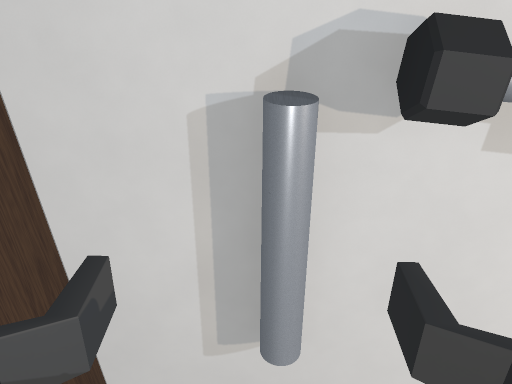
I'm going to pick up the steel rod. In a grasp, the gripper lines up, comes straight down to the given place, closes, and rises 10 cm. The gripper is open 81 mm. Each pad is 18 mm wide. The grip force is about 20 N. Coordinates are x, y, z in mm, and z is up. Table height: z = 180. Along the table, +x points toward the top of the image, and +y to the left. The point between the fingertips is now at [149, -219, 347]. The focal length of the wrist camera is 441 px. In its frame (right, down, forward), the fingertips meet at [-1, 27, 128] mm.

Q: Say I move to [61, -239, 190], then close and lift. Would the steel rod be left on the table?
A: No

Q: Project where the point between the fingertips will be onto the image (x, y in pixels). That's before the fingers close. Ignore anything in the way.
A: [284, 238]

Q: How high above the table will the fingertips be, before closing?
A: 10 mm

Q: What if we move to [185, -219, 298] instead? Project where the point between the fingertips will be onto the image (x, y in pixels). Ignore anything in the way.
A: [254, 111]

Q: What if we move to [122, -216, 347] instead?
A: [242, 350]
